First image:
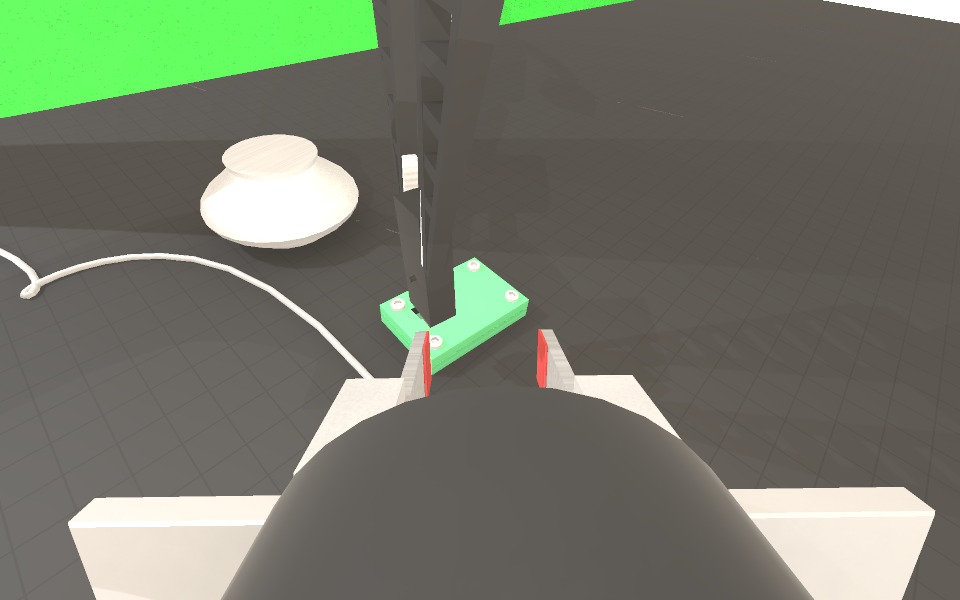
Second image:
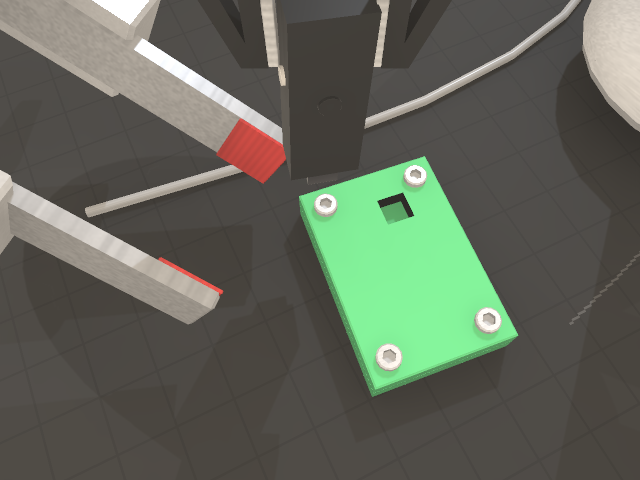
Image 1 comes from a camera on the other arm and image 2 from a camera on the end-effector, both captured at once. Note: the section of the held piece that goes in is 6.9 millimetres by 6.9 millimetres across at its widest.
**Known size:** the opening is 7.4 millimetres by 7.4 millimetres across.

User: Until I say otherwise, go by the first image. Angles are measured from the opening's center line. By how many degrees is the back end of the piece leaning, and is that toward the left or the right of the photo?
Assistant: 4.3°, toward the left.
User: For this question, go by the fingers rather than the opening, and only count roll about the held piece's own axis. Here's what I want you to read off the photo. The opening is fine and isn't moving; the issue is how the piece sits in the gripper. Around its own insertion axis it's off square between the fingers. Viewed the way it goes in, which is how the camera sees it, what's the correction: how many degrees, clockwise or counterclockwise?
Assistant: 12.7 degrees clockwise
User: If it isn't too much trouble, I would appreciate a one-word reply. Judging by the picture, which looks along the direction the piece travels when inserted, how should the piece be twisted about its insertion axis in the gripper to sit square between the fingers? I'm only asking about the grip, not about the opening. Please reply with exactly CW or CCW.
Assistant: CW
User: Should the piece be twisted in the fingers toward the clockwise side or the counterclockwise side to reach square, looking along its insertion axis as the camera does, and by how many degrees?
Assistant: the clockwise side, 12.7 degrees
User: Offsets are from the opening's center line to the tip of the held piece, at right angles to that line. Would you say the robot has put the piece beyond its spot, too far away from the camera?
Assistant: No
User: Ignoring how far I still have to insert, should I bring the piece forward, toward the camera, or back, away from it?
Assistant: I should bring it back.
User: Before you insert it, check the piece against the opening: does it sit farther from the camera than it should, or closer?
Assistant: Closer
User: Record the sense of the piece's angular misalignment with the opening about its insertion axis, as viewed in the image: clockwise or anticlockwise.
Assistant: clockwise
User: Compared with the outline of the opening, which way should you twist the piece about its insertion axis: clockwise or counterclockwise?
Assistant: Twist it counterclockwise.
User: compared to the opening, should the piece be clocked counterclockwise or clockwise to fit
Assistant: counterclockwise
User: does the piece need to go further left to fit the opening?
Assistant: yes
